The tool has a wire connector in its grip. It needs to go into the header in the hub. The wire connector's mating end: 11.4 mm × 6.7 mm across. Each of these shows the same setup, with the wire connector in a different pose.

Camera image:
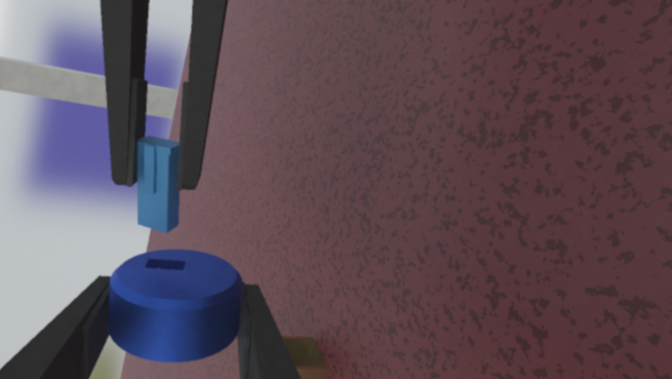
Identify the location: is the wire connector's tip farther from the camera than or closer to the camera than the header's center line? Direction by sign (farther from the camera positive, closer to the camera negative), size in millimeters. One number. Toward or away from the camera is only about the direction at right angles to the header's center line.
+0.5
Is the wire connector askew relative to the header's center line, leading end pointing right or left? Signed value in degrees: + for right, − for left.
+2
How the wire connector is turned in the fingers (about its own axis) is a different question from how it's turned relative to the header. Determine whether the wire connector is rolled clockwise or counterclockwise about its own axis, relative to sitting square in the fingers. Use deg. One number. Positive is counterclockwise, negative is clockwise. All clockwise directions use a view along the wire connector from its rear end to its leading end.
-27
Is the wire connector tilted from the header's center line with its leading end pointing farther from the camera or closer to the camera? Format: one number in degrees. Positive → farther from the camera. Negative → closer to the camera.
+9
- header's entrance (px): (165, 264)

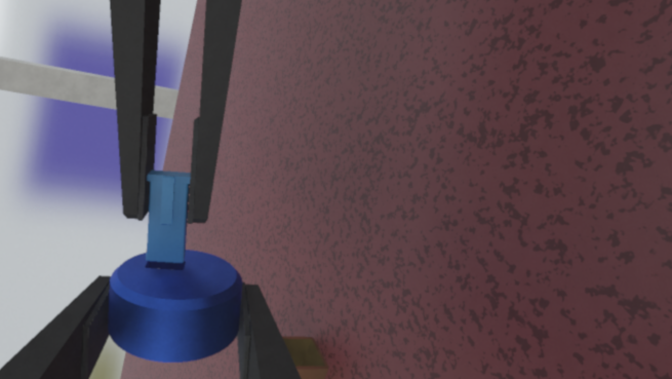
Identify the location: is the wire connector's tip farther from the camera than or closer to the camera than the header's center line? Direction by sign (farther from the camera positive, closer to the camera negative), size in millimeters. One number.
0.0
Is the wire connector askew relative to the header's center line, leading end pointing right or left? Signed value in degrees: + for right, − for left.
0
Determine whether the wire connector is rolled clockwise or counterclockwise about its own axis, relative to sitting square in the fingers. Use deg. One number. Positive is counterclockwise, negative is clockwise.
0
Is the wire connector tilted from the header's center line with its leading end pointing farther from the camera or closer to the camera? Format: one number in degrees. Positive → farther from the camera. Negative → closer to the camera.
0
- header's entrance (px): (165, 264)

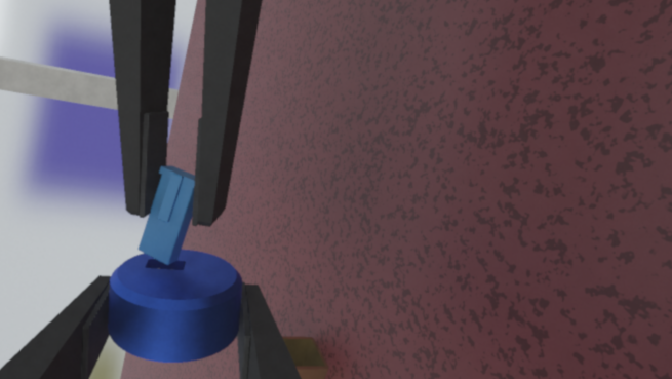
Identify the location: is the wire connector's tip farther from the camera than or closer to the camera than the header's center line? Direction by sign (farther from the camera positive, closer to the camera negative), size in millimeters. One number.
-0.8
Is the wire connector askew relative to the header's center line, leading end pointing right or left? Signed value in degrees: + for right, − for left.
-14
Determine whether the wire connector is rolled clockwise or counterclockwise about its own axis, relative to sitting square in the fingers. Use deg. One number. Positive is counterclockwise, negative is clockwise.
-7
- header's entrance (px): (165, 264)

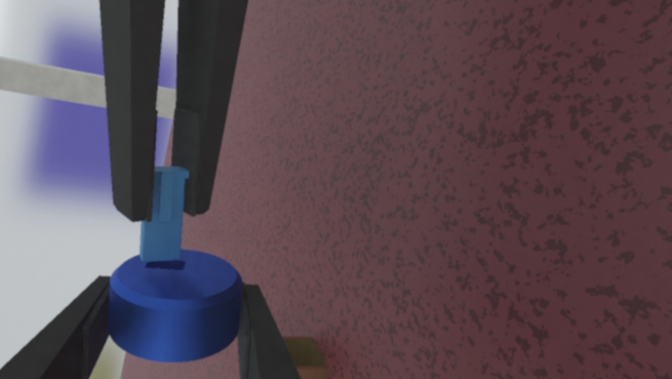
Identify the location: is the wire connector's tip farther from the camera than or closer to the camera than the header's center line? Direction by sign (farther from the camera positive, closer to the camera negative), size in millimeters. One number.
-4.4
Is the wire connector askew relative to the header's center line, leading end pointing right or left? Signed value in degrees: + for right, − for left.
0
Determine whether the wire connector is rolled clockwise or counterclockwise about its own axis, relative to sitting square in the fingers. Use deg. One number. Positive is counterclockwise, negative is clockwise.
-15
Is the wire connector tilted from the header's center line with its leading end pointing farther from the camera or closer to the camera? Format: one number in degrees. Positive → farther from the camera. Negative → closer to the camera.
+1
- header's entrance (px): (165, 264)

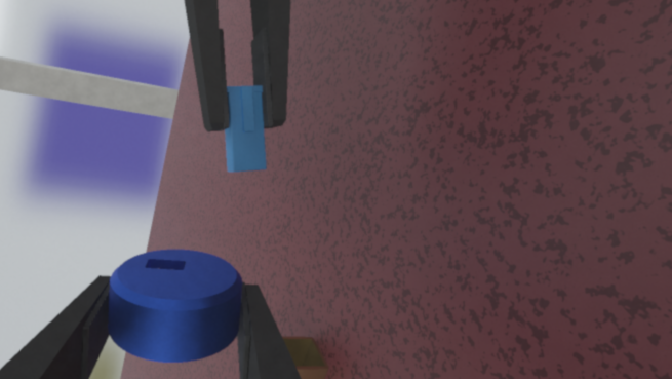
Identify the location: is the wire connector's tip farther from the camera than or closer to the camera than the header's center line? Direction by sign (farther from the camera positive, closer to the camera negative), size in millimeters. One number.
+5.4
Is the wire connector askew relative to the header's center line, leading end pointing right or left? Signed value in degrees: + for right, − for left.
+7
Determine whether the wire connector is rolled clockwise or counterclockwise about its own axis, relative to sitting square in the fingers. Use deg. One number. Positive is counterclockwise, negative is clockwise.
+8
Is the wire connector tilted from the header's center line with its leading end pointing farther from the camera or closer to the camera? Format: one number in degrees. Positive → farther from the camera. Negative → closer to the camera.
-8
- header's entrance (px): (165, 264)

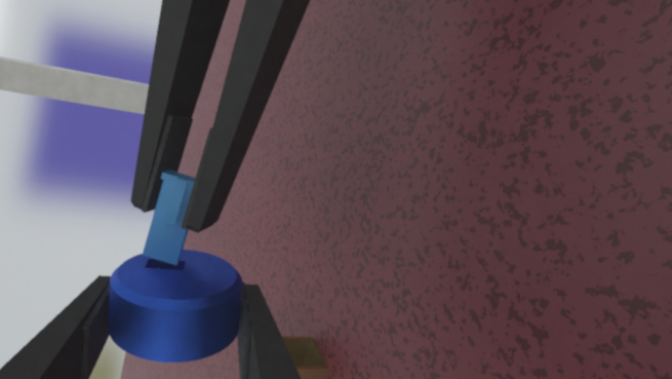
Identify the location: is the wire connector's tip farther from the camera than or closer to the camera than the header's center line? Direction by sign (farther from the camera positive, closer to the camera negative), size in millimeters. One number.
+2.4
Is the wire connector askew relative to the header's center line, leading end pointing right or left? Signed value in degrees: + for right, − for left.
-13
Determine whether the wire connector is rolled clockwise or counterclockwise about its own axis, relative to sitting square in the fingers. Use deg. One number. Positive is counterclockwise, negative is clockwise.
+16
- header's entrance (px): (165, 264)
